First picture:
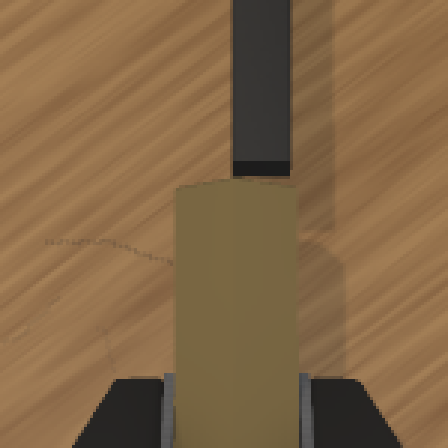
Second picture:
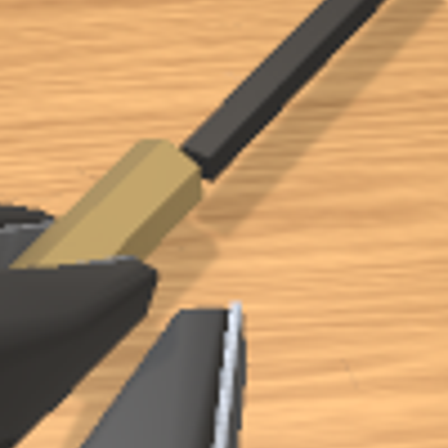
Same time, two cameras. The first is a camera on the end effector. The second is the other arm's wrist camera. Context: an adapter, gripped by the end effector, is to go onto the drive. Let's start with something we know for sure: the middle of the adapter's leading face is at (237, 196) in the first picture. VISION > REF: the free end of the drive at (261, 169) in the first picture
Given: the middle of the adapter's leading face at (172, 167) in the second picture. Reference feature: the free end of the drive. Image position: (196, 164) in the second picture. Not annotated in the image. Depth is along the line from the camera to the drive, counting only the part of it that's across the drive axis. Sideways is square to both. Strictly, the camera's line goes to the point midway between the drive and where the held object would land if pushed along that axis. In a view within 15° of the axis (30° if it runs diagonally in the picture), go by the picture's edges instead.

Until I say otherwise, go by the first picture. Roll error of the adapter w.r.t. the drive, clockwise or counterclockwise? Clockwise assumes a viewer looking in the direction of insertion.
clockwise
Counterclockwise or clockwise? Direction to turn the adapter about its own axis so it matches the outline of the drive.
counterclockwise
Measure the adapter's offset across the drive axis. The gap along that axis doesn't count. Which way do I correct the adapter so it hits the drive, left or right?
right
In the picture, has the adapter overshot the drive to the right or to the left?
It has overshot to the left.
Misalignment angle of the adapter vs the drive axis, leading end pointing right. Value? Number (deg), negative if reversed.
0
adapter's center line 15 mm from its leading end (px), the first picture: (237, 334)
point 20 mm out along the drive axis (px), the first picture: (261, 353)
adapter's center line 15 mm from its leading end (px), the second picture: (117, 223)
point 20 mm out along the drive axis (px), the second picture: (123, 239)
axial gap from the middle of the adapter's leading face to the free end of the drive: 3 mm
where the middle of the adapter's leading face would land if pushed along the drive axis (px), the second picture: (183, 156)
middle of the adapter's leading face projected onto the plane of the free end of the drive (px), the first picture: (237, 168)
